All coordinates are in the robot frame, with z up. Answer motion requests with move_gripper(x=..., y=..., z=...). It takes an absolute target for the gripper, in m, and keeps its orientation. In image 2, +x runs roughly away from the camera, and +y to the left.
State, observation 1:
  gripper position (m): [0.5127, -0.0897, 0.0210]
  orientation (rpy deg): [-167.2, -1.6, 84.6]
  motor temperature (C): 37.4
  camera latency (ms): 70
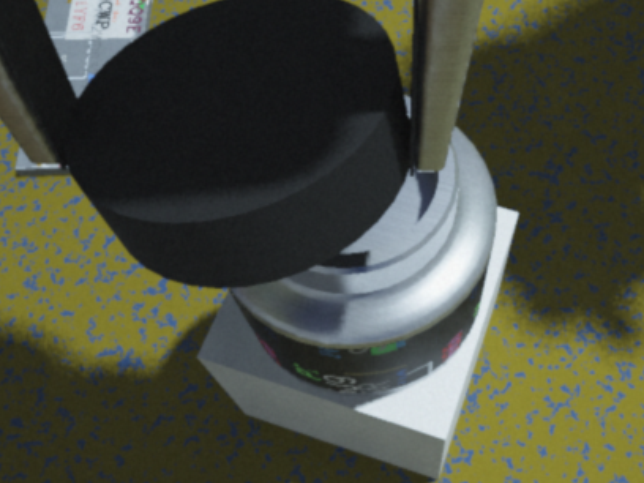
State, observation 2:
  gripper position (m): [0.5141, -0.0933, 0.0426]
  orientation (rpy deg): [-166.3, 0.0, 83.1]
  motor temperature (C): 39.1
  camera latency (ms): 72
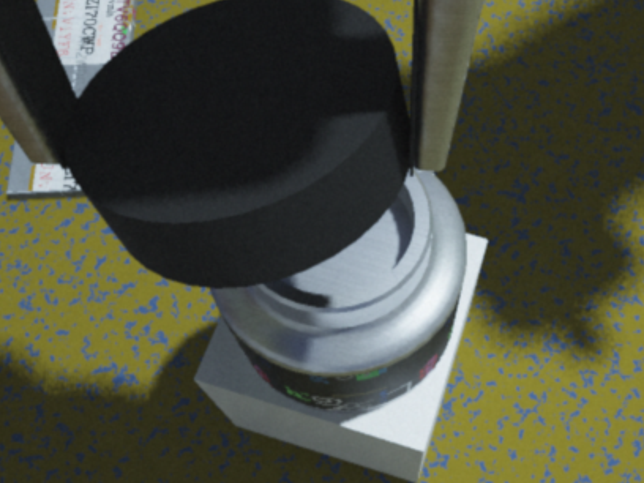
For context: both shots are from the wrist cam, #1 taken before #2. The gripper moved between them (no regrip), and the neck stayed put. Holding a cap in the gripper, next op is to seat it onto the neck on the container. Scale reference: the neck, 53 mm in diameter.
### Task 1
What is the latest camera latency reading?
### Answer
72 ms

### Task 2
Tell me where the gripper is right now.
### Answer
[0.5141, -0.0933, 0.0426]

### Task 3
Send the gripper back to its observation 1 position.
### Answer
move_gripper(x=0.5127, y=-0.0897, z=0.0210)
